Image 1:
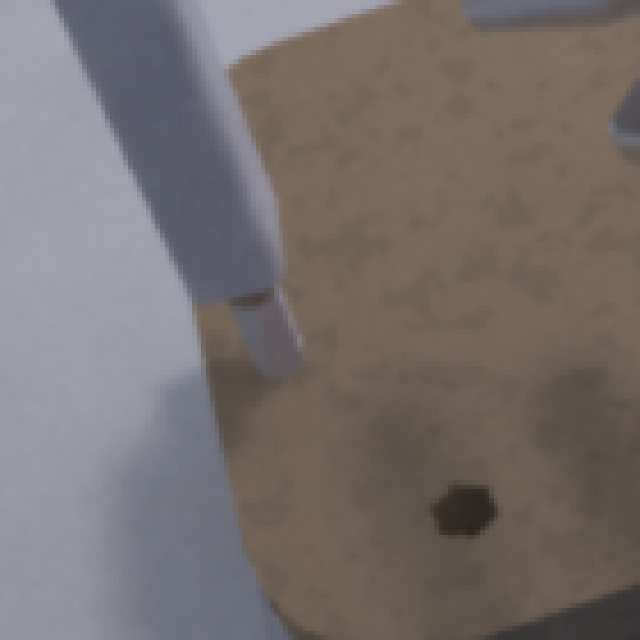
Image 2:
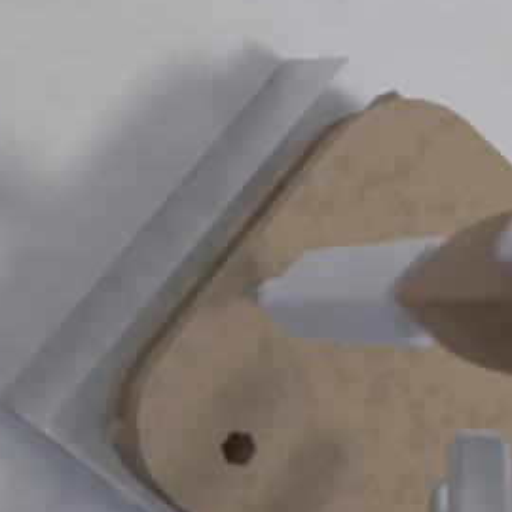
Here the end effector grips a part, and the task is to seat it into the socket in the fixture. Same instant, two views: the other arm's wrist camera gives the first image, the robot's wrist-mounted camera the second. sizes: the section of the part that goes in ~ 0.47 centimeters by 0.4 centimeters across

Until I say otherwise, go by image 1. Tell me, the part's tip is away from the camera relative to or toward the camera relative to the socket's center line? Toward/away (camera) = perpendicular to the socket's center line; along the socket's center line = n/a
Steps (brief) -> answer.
Image 1: tip at (283, 362), socket at (463, 510)
Image 2: tip at (270, 294), socket at (238, 448)
Let g be the gap along the axis, d the offset away from image 1's camera, and s the offset to the right in image 1
s ≈ -8.9 mm
In image 1 it looks 17.0 mm out along the axis: 0.58 g + 0.81 d + 0.05 s = 17.0
In image 2 it looks -22.9 mm across the axis (down is positive): -0.96 d + 0.26 s = -22.9
Solving: g = 0.1 mm, d = 21.4 mm
Answer: Away

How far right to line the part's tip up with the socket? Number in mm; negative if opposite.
8.9
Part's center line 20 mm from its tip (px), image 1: (214, 203)
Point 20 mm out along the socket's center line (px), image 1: (406, 353)
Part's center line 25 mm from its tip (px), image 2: (328, 293)
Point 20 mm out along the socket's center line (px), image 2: (281, 462)
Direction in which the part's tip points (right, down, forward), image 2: [-0.43, 0.00, 0.90]
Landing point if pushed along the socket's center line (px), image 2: (269, 294)
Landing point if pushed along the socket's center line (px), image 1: (283, 363)

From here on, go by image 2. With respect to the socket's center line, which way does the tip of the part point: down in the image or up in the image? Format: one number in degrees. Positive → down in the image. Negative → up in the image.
0
